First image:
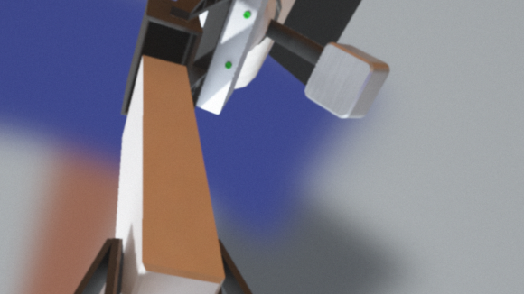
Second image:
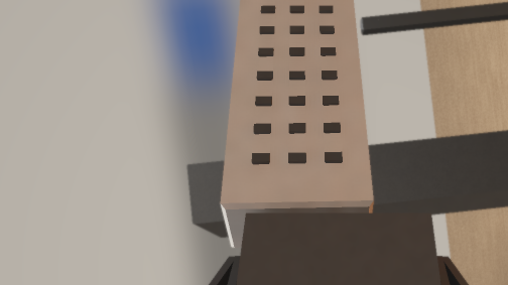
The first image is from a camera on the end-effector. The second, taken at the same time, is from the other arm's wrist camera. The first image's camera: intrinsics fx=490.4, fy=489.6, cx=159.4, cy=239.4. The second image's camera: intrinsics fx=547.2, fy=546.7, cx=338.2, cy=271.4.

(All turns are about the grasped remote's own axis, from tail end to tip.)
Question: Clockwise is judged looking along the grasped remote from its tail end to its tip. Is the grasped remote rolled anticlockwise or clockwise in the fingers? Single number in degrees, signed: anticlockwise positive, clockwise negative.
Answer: -15
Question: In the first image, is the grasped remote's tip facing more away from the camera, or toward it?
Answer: Away
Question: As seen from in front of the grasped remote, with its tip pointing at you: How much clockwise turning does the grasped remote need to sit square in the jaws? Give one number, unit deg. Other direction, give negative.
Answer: 15
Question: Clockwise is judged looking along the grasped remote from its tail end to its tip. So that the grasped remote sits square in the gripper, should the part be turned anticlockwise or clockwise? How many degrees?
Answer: 15 degrees anticlockwise
